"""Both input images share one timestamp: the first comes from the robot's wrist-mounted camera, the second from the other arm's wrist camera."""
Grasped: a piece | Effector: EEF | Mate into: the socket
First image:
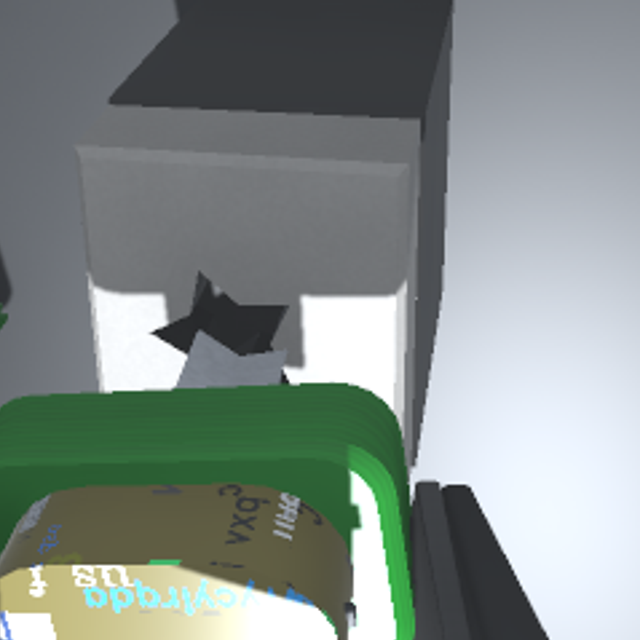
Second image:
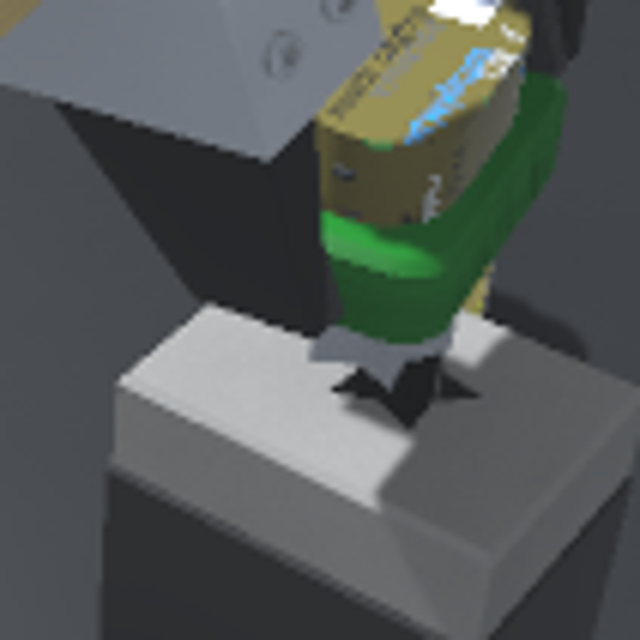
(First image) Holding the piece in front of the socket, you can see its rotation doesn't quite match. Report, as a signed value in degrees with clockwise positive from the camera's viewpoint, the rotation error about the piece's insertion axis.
-8 degrees
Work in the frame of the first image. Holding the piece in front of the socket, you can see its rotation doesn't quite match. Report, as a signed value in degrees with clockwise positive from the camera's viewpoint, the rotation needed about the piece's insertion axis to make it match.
+8 degrees
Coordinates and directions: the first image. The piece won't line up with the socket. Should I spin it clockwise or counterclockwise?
Spin it 8° clockwise.
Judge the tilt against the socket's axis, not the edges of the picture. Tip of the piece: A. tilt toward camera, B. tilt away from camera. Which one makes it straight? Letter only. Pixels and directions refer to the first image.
A
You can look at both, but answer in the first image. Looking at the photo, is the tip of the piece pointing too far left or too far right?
It's pointing too far left.
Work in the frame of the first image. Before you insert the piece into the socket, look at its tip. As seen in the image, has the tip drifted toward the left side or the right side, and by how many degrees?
The left side, 3 degrees
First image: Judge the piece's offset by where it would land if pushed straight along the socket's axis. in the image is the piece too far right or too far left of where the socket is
too far right
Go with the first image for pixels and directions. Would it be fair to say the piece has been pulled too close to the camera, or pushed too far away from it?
pushed
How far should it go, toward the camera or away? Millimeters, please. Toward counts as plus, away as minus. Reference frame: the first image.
+2.2 mm
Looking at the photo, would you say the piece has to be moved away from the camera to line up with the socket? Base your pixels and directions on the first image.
No
